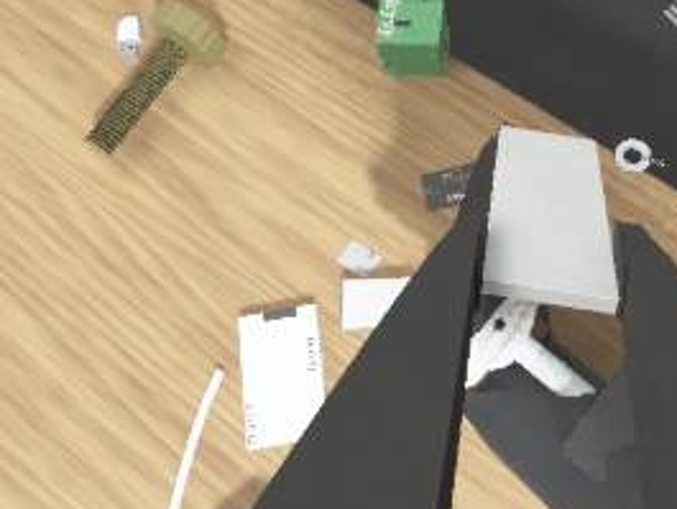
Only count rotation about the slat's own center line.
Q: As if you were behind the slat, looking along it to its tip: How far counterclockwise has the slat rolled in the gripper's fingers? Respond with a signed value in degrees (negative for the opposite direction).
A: -7
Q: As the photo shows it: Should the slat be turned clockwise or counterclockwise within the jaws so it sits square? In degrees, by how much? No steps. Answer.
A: counterclockwise, 7°
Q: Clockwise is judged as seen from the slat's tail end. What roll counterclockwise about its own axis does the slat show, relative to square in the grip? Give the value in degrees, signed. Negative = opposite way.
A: -7
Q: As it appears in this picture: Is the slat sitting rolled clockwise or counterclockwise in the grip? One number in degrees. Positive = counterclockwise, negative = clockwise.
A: -7
